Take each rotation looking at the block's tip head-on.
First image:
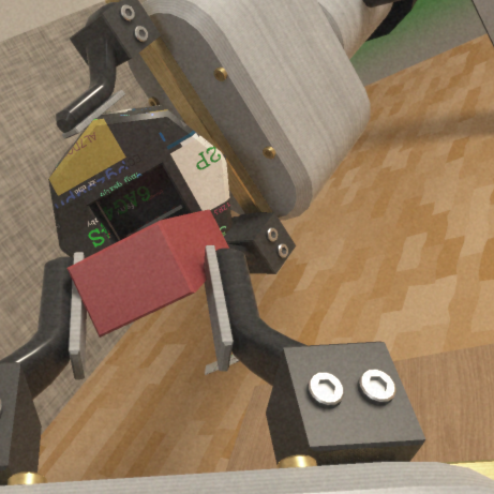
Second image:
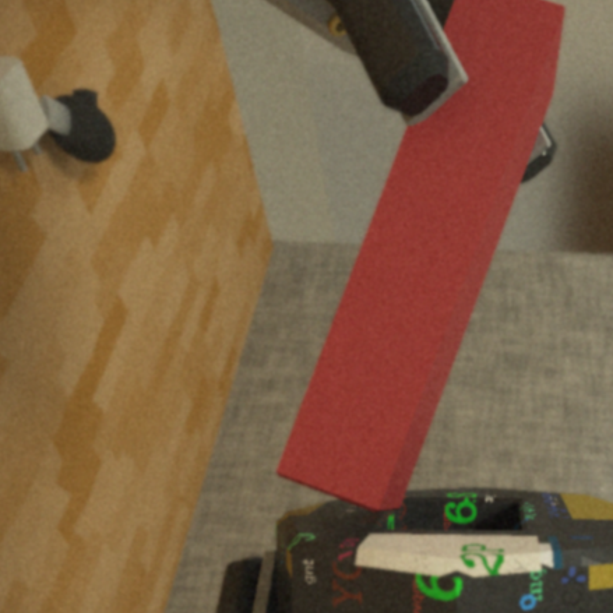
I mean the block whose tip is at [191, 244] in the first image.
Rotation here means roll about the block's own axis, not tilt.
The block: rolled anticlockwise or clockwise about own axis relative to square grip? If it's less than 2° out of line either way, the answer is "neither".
Clockwise
